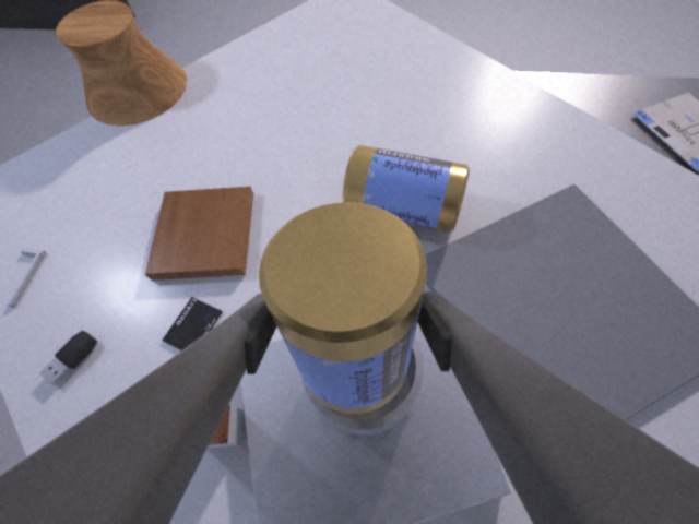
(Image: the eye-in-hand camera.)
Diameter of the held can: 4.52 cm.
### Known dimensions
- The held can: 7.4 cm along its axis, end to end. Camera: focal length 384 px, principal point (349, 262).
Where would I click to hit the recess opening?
(362, 363)
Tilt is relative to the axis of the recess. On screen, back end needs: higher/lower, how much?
Lower, 7°
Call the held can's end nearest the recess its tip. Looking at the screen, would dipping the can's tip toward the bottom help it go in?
No
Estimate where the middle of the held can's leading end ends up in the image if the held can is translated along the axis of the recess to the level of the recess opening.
(355, 365)
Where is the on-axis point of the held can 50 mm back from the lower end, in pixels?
(347, 303)
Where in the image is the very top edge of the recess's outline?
(361, 312)
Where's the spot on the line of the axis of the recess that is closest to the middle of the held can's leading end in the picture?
(361, 356)
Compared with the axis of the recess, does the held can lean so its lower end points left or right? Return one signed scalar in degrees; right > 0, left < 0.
0
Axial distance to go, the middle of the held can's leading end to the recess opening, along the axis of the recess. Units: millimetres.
Can't tell exactly from nearly end-on: probably 0 to 16 mm. A look from the side would help.
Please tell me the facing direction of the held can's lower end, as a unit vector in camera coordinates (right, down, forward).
[0.06, 0.57, 0.82]
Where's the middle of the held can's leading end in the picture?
(354, 359)
